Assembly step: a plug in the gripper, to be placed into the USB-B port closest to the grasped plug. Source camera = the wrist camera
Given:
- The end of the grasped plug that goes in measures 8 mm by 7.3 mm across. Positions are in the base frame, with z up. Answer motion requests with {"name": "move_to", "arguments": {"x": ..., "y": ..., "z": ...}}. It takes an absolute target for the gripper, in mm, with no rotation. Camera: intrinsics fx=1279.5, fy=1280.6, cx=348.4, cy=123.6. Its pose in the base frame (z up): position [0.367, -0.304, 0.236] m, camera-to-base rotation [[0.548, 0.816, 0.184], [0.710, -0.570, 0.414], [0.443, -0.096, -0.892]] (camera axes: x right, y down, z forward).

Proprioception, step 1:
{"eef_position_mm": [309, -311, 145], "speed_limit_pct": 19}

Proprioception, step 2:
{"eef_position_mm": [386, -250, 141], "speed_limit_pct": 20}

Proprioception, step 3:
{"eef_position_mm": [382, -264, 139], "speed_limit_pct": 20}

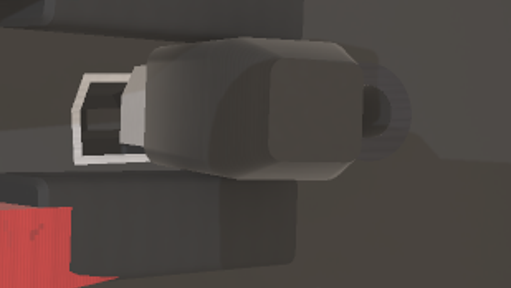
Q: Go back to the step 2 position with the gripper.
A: {"name": "move_to", "arguments": {"x": 386, "y": -250, "z": 141}}
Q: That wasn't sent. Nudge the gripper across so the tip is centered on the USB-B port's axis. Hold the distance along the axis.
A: {"name": "move_to", "arguments": {"x": 382, "y": -265, "z": 139}}
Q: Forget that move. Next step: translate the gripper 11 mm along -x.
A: {"name": "move_to", "arguments": {"x": 371, "y": -264, "z": 139}}
